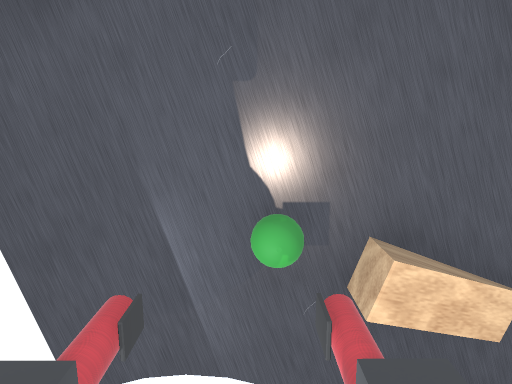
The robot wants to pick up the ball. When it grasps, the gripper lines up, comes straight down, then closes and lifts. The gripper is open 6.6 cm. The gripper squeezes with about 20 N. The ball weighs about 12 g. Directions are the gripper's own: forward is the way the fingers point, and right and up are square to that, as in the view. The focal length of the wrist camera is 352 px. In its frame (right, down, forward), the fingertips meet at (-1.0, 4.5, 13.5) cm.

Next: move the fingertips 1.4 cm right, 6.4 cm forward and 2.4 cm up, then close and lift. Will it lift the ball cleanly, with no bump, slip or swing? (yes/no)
no

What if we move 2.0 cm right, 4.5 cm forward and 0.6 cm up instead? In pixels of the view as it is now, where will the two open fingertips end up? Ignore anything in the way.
(209, 252) and (340, 252)

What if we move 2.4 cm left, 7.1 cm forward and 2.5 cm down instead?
(142, 288) and (254, 287)

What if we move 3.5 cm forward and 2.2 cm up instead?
(163, 229) and (304, 228)

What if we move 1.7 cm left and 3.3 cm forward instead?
(130, 274) and (269, 273)

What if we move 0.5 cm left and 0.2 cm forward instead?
(132, 307) and (301, 306)
